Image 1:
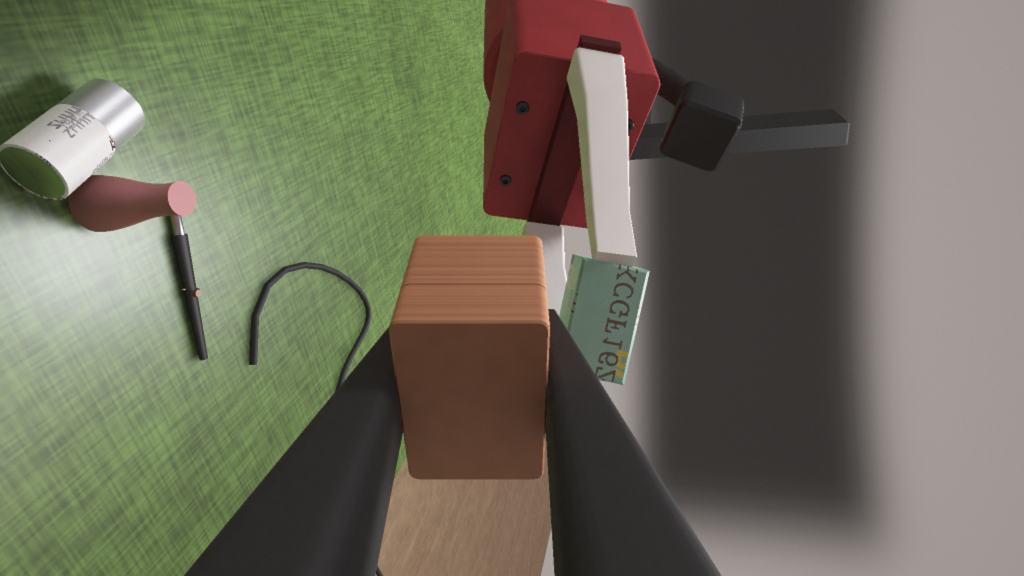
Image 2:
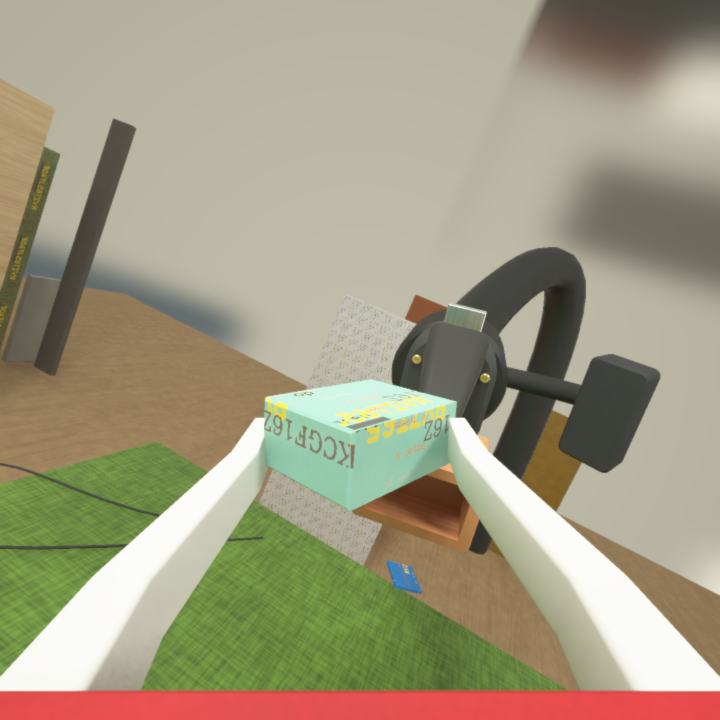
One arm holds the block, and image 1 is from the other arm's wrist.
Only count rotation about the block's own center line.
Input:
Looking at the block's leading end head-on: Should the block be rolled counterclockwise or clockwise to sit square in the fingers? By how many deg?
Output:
clockwise, 6 degrees
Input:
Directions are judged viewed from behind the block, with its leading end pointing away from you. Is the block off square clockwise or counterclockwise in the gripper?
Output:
clockwise
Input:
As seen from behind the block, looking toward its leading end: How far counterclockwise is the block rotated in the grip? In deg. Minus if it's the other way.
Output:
-6
